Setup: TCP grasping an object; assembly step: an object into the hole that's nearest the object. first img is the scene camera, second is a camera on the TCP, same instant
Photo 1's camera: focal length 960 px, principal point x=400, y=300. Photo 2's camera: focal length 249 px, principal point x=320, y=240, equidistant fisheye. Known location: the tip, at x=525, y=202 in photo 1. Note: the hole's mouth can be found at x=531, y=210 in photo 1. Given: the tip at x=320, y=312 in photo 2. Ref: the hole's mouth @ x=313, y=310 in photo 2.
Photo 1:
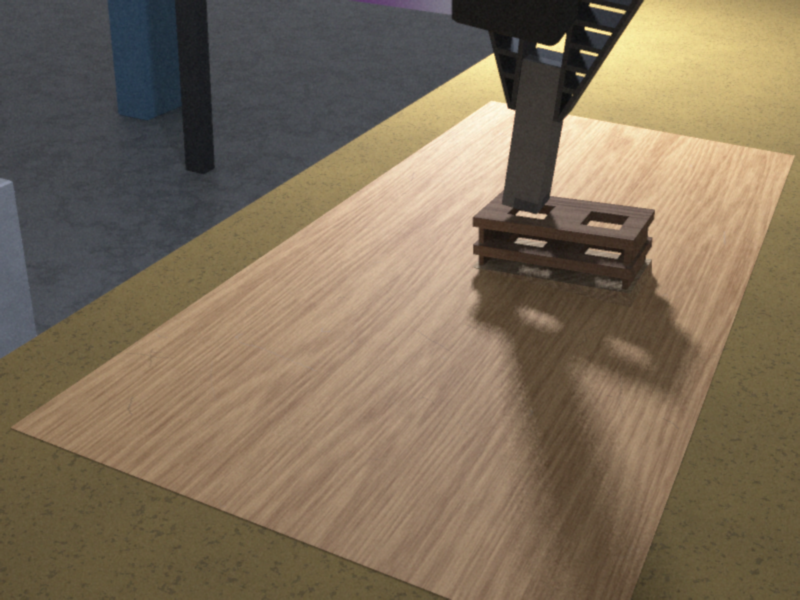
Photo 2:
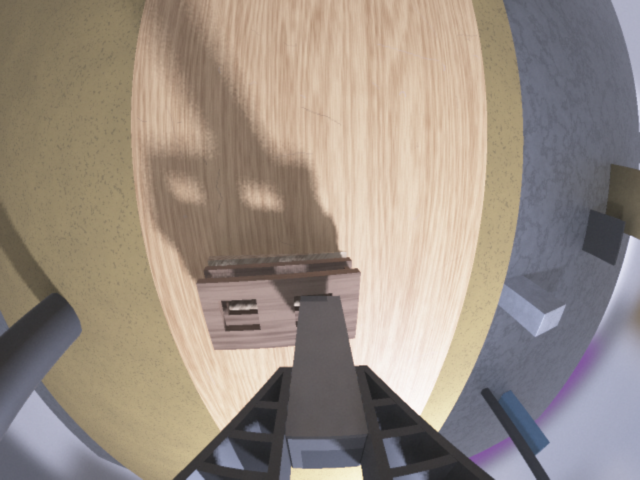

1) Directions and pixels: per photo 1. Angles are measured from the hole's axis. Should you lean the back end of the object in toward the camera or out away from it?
away
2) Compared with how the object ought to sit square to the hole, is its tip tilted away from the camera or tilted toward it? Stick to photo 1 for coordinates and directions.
Away from the camera
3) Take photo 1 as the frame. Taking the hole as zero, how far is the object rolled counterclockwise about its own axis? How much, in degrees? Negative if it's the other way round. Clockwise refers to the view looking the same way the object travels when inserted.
-1
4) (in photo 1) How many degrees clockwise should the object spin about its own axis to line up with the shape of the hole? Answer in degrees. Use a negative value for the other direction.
-1
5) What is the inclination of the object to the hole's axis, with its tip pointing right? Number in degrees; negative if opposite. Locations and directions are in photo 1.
-7
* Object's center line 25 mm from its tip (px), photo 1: x=532, y=161
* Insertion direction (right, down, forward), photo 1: [0.03, 0.90, 0.44]
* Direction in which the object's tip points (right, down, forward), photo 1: [-0.07, 0.82, 0.57]
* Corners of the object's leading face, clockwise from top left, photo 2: x=301, y=296, x=338, y=296, x=337, y=326, x=303, y=327
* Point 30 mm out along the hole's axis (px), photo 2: x=324, y=346
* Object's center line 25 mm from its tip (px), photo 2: x=321, y=339
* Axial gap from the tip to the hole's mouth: 5 mm
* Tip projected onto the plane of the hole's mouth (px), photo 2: x=318, y=307
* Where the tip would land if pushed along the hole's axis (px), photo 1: x=525, y=210
